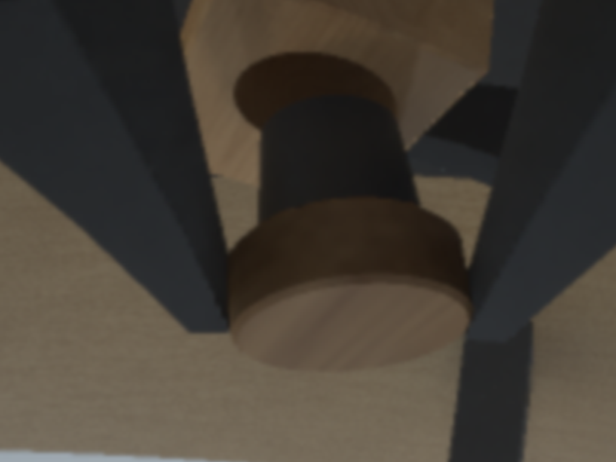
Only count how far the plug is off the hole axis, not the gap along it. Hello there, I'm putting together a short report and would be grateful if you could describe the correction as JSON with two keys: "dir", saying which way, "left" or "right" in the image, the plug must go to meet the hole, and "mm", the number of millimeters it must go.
{"dir": "left", "mm": 3.4}

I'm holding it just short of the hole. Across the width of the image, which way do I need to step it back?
To the left.

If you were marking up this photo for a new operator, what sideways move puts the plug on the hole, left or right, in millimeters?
Left, 3.4 mm

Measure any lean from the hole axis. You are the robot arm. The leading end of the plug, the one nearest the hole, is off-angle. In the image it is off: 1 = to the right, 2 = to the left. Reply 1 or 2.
2

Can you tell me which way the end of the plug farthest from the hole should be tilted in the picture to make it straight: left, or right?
Left

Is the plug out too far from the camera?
Yes
